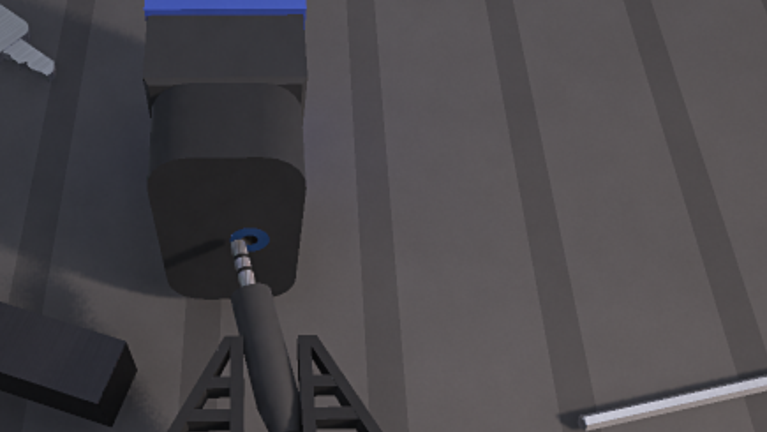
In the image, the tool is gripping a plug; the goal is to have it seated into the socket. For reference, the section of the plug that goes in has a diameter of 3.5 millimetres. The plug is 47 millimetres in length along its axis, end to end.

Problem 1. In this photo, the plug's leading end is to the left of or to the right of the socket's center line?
Left
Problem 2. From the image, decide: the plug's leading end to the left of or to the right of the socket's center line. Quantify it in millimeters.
Left, 3 mm
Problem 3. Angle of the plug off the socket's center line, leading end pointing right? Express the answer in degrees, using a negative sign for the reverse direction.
-12
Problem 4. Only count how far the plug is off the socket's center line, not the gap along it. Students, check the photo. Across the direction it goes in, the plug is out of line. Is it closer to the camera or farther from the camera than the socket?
Closer
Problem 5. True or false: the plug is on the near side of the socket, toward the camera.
True
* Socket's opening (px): (249, 239)
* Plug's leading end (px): (237, 242)
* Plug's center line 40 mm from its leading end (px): (278, 402)
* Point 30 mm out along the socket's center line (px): (251, 357)
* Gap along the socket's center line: 2 mm
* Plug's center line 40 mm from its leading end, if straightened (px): (238, 406)
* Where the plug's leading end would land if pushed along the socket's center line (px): (236, 235)
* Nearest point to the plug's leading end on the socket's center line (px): (249, 246)
